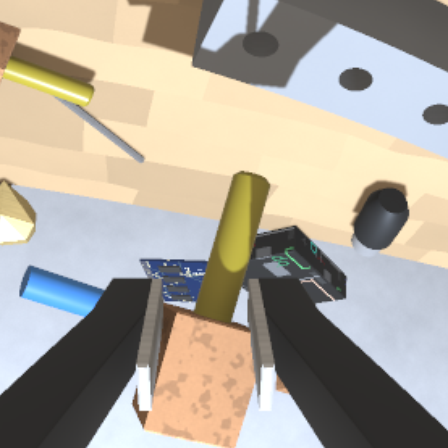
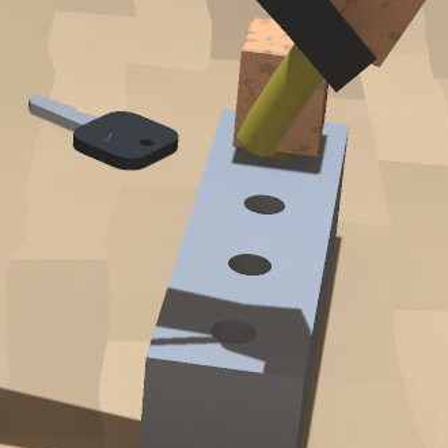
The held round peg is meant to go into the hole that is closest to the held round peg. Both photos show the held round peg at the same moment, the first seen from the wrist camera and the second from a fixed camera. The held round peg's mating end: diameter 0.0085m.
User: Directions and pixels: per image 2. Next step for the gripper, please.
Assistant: Swing the held round peg's back end 24.8° to the left and 5.1° away from the viewer, pivoting on its tip. Shift the held round peg 0.8 mm toward the viewer. Then slide it straight in.
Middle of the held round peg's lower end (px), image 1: (253, 176)
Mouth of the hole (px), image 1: (260, 44)
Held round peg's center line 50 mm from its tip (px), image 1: (189, 394)
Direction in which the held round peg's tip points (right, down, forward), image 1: [0.28, -0.96, -0.03]
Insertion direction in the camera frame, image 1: [0.11, -0.92, 0.37]
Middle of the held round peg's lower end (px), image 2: (252, 145)
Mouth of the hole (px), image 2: (233, 331)
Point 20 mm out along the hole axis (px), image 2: (241, 245)
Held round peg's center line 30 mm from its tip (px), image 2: (330, 28)
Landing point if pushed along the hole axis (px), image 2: (235, 329)
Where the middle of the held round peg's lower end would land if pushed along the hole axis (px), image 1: (263, 46)
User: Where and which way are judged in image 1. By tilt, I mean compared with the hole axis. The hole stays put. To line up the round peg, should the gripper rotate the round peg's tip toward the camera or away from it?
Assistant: Rotate the tip 22.9° away from the camera.
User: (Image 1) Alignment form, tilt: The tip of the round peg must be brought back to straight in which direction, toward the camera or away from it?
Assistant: The tip must be brought back 22.9° away from the camera.
